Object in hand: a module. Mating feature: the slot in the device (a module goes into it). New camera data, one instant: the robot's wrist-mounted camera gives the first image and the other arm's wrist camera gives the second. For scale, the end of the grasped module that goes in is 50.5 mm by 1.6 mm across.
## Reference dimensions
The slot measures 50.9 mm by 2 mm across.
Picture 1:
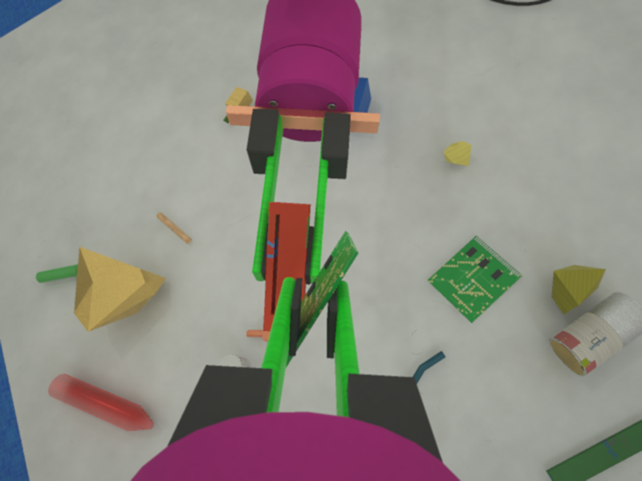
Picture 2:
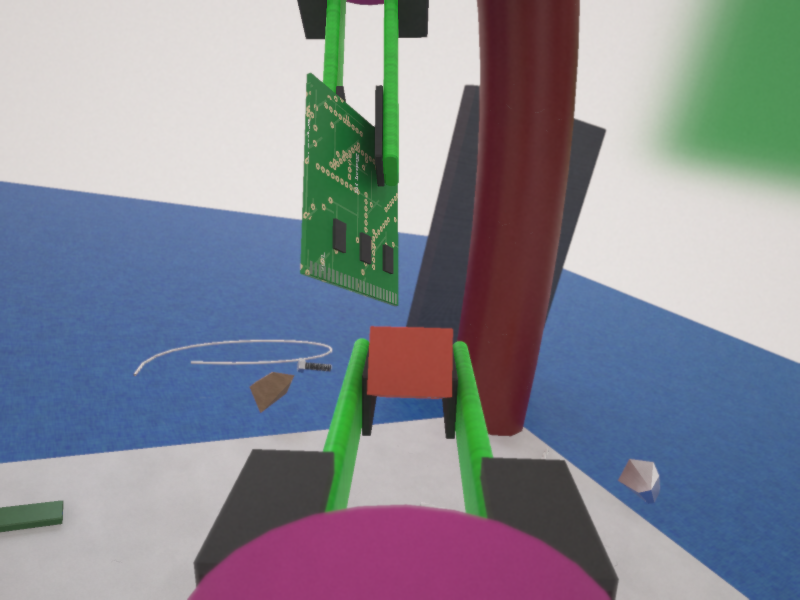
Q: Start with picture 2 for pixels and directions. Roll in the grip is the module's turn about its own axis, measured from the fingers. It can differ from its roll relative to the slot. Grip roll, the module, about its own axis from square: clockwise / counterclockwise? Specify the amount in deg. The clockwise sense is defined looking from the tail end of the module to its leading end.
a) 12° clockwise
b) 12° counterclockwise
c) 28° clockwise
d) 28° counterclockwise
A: c

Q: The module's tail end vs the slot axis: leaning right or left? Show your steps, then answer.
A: Leading end at [355, 292]
50 mm back along its center line: [357, 140]
If it were straight, that would be at [363, 138]
The difference has a component of 6.1 px left
At about 3.14 px/mm, that's 6.1 / 3.14 = 1.9 mm
Its tail end leans asin(1.9 / 50) = 2° that way, so its leading end points right
So: left

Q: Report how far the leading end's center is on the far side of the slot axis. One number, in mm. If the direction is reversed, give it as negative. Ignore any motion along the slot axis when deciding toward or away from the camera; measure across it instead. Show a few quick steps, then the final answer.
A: Picture 2: leading end at [355, 292], slot at [428, 342]
Picture 1: leading end at [318, 277], slot at [275, 265]
Let g be the gap along the axis, d the offset away from picture 2's camera, and s the offset to the right in picture 2
s ≈ -22.2 mm
In picture 2 it looks 14.4 mm out along the axis: 0.99 g - 0.11 d - 0.01 s = 14.4
In picture 1 it looks -8.8 mm out along the axis: 0.22 g + 0.75 d + 0.63 s = -8.8
Solving: g = 14.6 mm, d = 2.6 mm
So: 2.6

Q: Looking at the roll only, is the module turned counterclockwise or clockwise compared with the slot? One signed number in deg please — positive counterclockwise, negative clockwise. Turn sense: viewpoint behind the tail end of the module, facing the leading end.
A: -28

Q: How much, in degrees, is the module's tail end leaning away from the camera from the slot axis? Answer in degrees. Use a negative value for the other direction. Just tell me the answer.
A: 1

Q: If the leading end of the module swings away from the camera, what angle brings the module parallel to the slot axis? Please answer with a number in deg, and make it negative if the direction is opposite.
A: 1
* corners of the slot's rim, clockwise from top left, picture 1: [275, 214], [279, 214], [274, 314], [270, 314]
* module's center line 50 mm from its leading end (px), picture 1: [316, 307]
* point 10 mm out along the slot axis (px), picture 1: [272, 268]
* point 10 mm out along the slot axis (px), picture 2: [429, 308]
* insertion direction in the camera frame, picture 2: [-0.03, 0.98, -0.18]
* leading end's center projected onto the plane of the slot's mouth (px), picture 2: [353, 340]
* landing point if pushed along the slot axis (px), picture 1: [319, 271]
